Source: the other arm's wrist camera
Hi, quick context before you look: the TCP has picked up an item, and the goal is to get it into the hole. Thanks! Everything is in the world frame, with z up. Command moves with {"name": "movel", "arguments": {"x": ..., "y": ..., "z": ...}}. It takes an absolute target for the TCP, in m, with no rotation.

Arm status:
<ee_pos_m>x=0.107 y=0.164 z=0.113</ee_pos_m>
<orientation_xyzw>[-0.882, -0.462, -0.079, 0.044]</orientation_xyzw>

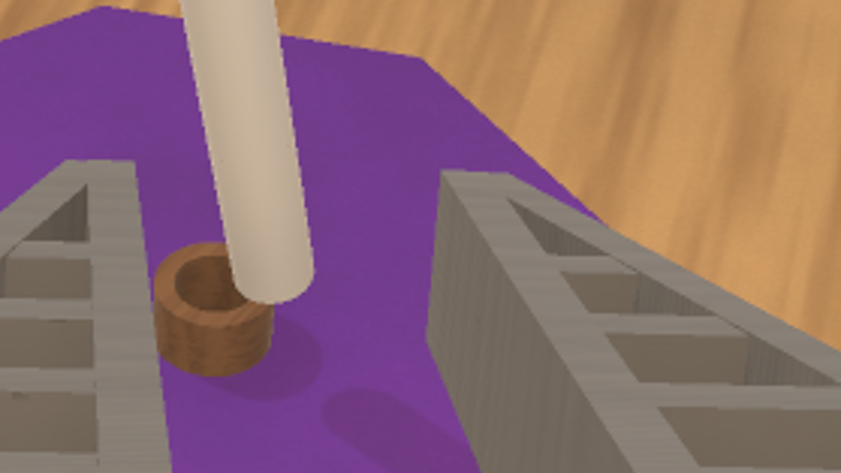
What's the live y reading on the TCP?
0.164 m

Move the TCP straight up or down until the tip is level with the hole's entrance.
{"name": "movel", "arguments": {"x": 0.107, "y": 0.164, "z": 0.105}}

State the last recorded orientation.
[-0.882, -0.462, -0.079, 0.044]

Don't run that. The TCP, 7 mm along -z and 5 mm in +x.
{"name": "movel", "arguments": {"x": 0.112, "y": 0.164, "z": 0.106}}
